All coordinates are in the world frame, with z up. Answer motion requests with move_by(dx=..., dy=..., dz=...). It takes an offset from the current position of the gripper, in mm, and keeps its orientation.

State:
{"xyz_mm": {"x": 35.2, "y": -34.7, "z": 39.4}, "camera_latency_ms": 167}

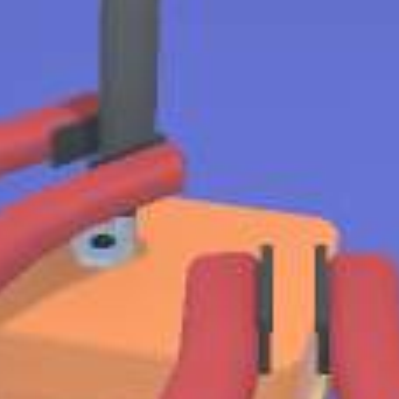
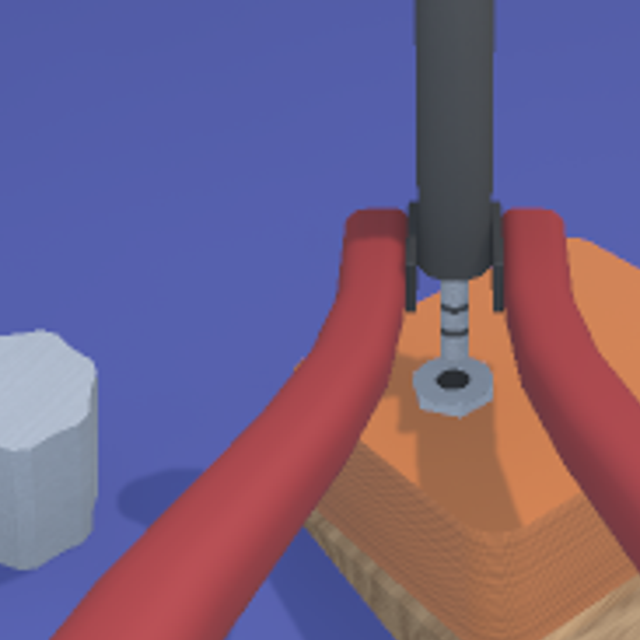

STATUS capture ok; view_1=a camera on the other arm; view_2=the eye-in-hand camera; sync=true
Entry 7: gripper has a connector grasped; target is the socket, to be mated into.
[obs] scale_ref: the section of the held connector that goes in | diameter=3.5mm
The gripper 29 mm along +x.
move_by(dx=29.0, dy=0.0, dz=0.0)
